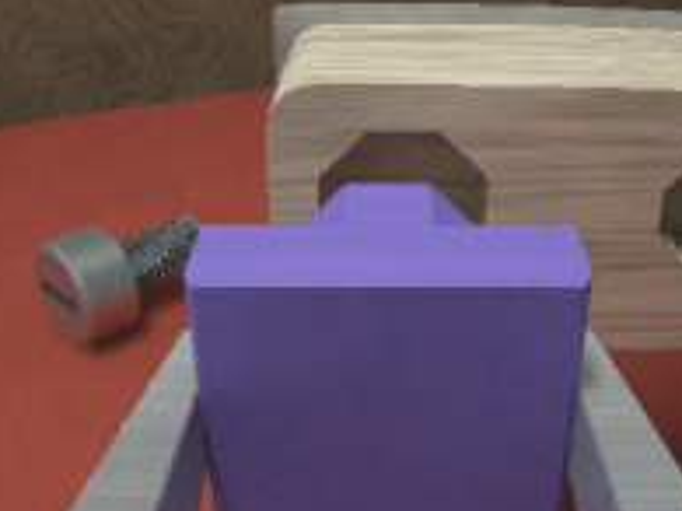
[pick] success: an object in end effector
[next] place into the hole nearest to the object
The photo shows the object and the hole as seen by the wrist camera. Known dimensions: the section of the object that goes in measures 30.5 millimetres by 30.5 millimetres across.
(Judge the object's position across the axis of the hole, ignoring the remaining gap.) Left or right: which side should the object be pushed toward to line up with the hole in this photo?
right
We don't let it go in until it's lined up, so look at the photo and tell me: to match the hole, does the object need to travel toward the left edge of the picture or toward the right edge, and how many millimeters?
Toward the right edge, 2.7 mm
